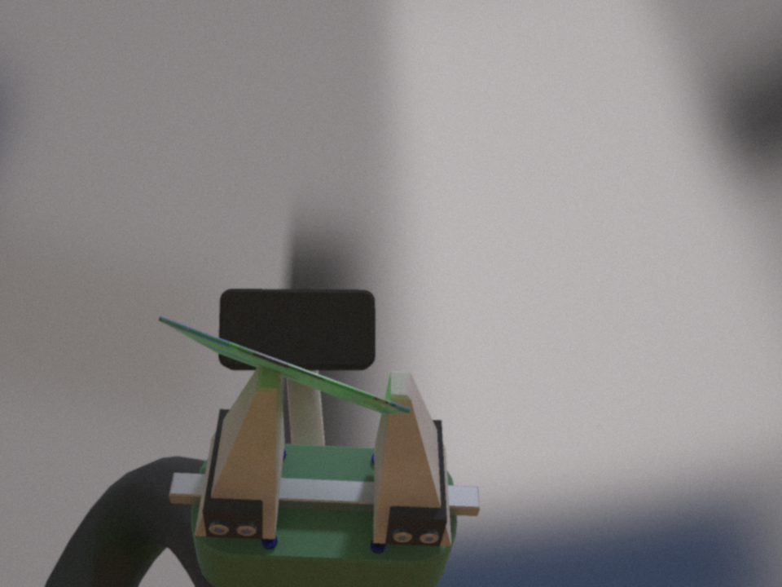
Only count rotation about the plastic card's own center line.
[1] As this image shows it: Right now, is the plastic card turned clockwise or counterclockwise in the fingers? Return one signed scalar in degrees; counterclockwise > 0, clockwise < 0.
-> -17.1

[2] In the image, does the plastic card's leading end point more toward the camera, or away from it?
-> toward

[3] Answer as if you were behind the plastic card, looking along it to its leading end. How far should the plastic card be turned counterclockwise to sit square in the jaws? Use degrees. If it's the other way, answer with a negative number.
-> -17.1
